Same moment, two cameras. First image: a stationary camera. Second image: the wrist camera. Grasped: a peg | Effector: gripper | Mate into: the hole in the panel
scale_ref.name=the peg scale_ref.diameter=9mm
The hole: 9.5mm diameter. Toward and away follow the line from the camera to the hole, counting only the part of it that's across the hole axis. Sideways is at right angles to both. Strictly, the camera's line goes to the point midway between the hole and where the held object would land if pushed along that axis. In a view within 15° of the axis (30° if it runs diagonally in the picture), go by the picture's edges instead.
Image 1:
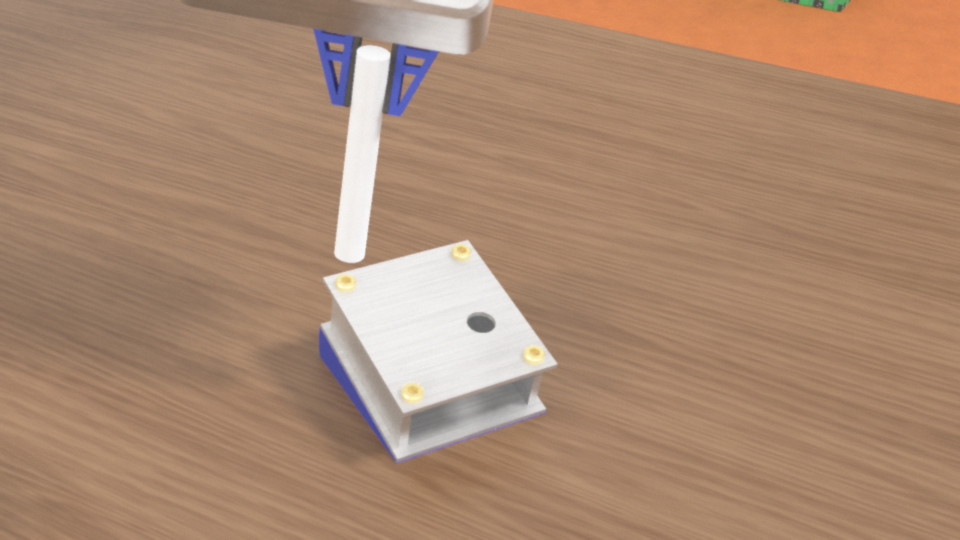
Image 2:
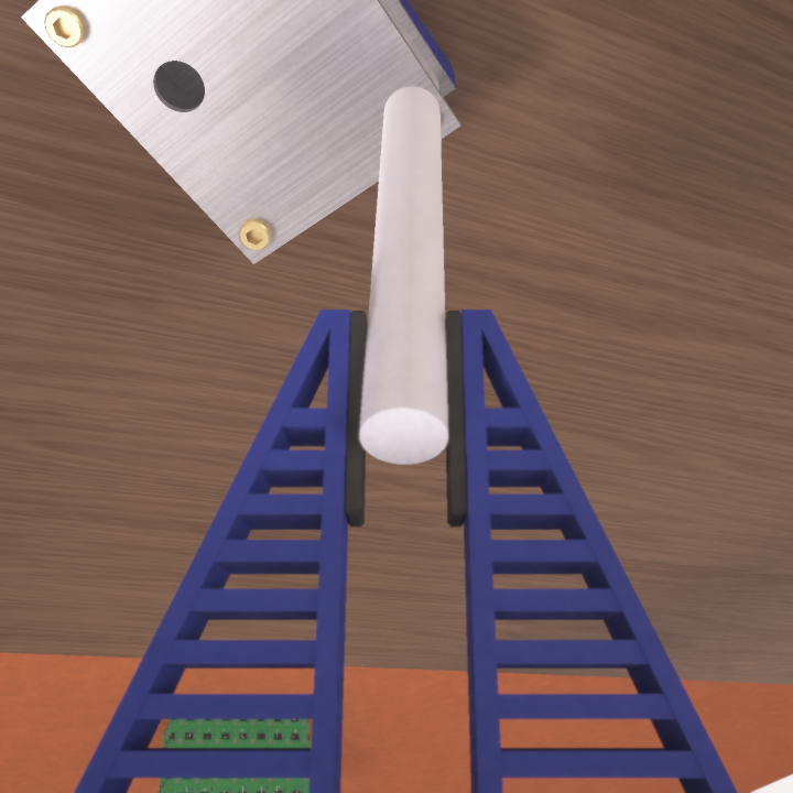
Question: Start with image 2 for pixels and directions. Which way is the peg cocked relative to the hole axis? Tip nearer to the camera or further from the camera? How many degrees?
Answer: 8° nearer
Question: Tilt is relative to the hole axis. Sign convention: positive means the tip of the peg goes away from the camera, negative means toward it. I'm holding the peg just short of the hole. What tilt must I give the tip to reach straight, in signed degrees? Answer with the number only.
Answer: 8
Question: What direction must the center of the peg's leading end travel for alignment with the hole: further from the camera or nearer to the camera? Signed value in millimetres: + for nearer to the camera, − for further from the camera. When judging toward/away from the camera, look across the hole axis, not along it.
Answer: -20.4
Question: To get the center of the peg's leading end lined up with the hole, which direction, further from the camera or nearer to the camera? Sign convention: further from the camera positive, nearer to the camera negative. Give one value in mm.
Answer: 20.4
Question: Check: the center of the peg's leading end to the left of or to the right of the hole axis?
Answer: Right
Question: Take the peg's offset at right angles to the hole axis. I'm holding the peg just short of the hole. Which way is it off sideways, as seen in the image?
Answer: Right.
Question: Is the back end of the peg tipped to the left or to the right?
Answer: right
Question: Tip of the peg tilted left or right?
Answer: Left
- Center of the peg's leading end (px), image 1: [349, 253]
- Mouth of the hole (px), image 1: [481, 322]
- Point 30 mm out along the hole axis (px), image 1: [493, 253]
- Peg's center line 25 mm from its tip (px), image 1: [357, 184]
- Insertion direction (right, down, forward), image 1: [-0.13, 0.72, 0.68]
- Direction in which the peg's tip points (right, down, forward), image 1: [-0.16, 0.81, 0.57]
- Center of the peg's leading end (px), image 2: [412, 113]
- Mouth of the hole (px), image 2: [179, 87]
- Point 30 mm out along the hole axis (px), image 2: [135, 150]
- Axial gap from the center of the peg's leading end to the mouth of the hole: 22.1 mm
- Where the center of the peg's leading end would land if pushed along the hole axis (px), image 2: [411, 70]
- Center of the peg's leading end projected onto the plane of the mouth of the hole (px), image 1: [345, 304]
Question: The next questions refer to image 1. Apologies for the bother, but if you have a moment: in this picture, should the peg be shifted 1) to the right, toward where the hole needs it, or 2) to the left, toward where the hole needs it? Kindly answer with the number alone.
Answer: 1
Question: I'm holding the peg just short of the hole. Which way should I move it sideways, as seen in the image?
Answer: Right.
